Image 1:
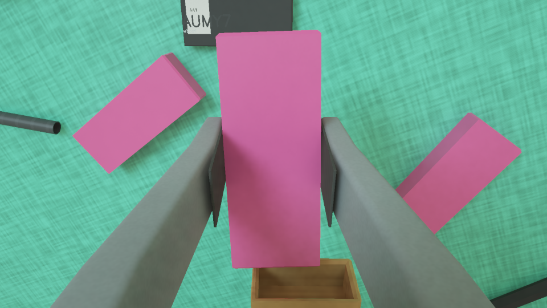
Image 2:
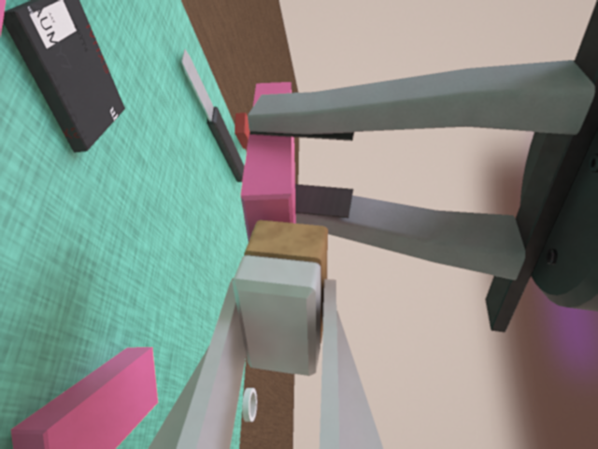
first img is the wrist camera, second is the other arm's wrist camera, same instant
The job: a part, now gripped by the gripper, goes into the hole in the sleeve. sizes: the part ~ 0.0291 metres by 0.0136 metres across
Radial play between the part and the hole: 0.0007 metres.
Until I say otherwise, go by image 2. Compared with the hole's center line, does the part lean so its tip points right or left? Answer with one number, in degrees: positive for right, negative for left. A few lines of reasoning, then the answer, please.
Tip at x=270, y=237
50 mm back along its center line: x=274, y=146
If it were straight, that would be at x=301, y=151
The difference has a component of 26.7 px left
At about 2.67 px/mm, that's 26.7 / 2.67 = 10.0 mm
Its back end leans asin(10.0 / 50) = 12° that way, so its tip points right
So: 12

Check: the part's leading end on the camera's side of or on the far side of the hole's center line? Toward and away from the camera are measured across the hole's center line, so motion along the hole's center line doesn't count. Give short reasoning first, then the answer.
Image 2: tip at x=270, y=237, hole at x=294, y=268
Image 1: tip at x=276, y=257, hole at x=304, y=278
Let g be the gap along the axis, d the offset away from image 2's camera, and s the offset to the right in image 2
s ≈ -9.3 mm
In image 2 it looks 7.0 mm out along the axis: 0.72 g - 0.69 d - 0.04 s = 7.0
In image 1 it looks 5.8 mm out along the axis: 0.7 g + 0.28 d - 0.66 s = 5.8
Solving: g = 2.4 mm, d = -7.1 mm
So: camera's side
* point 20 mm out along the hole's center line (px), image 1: x=307, y=231
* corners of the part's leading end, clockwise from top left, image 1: x=238, y=250, x=313, y=248, x=317, y=266, x=235, y=268
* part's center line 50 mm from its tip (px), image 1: x=271, y=115
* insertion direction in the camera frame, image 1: [-0.01, 0.88, 0.47]
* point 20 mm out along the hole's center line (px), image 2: x=305, y=226
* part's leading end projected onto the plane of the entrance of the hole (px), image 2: x=268, y=242
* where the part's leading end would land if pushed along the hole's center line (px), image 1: x=276, y=263
